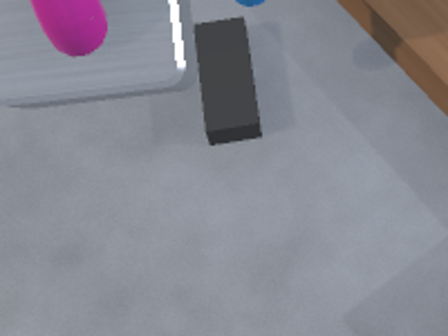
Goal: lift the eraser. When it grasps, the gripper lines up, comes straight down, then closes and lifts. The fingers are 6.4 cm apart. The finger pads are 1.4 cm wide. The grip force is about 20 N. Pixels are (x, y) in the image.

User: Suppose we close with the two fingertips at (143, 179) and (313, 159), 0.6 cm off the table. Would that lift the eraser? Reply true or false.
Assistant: false
